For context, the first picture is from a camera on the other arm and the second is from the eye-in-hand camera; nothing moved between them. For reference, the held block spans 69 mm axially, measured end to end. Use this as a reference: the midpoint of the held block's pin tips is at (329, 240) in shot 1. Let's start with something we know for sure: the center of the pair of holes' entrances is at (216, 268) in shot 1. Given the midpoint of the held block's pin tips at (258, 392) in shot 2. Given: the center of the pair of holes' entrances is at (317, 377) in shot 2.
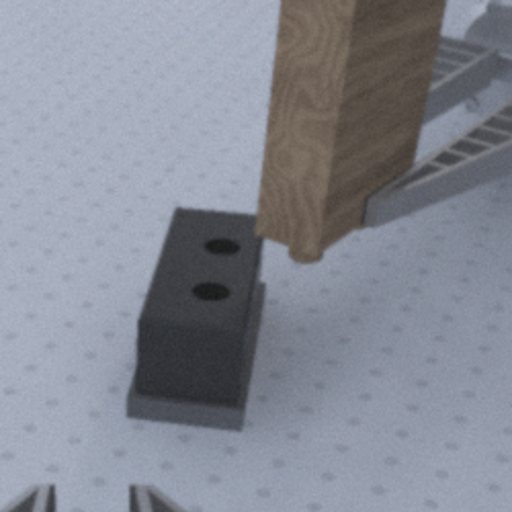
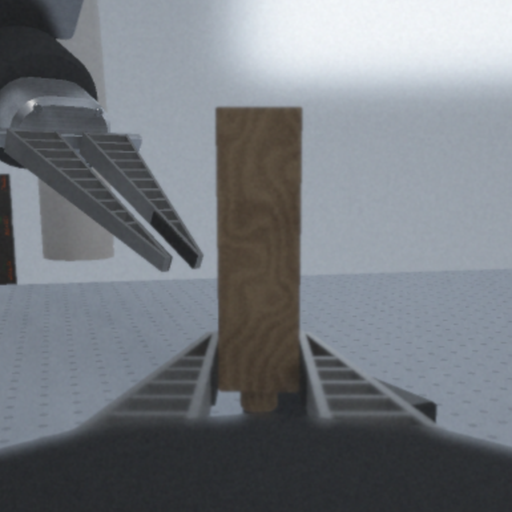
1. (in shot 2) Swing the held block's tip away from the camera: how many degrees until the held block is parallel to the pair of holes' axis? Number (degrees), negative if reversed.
0

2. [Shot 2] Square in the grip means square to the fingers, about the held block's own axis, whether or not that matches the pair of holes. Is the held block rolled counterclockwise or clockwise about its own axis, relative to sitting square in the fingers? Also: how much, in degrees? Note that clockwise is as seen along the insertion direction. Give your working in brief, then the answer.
Across its tip, its midline runs from (242, 392) to (275, 392)
Square in the fingers, that would run from (242, 392) to (275, 392)
So it's rolled about 0°
So: 0 deg

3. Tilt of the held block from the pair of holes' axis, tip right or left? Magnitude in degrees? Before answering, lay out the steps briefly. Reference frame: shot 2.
Tip at (258, 392)
50 mm back along its center line: (258, 196)
If it were straight, that would be at (260, 196)
The difference has a component of 1.4 px left
At about 4.11 px/mm, that's 1.4 / 4.11 = 0.3 mm
Its top leans asin(0.3 / 50) = 0° that way
So: 0 deg

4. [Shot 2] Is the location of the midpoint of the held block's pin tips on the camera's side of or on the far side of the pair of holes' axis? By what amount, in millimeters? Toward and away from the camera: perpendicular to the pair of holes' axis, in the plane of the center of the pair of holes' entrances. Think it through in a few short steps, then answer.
Shot 2: tip at (258, 392), pair of holes at (317, 377)
Shot 1: tip at (329, 240), pair of holes at (216, 268)
Let g be the gap along the axis, d the offset away from shot 2's camera, and s the offset to the right in shot 2
s ≈ -16.0 mm
In shot 2 it looks -4.4 mm out along the axis: 0.96 g + 0.27 d + 0.01 s = -4.4
In shot 1 it looks 9.1 mm out along the axis: 0.88 g - 0.39 d + 0.27 s = 9.1
Solving: g = 3.2 mm, d = -27.1 mm
So: camera's side, 27.1 mm

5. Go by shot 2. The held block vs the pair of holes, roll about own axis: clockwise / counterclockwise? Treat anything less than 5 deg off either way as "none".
clockwise

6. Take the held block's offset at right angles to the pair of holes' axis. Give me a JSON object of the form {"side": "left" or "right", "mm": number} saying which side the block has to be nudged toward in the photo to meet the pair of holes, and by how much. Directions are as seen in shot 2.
{"side": "right", "mm": 16.0}

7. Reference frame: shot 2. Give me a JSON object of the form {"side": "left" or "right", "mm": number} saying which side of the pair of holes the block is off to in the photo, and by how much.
{"side": "left", "mm": 16.0}
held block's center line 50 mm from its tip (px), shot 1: (360, 44)
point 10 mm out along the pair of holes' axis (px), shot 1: (219, 232)
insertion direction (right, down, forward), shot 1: [0.00, 0.77, 0.64]
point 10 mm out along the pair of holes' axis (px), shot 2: (318, 344)
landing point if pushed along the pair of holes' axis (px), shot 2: (258, 405)
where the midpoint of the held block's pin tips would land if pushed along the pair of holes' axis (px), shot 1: (327, 251)
